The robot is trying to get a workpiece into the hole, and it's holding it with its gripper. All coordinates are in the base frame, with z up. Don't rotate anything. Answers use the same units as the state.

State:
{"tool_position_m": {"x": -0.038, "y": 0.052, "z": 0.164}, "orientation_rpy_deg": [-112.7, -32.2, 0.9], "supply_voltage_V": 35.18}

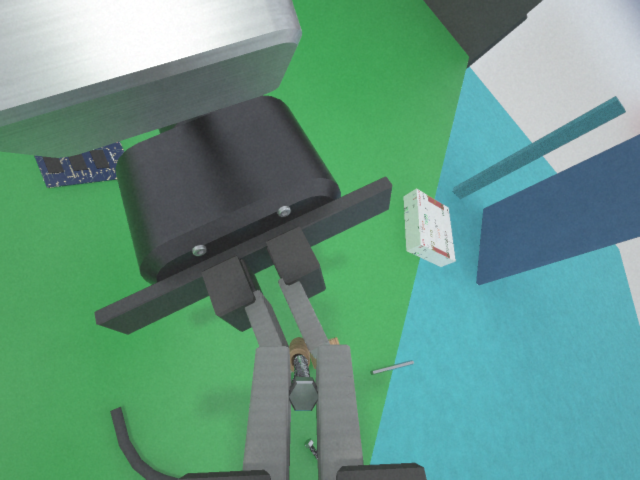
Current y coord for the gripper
0.052 m
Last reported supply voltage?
35.18 V
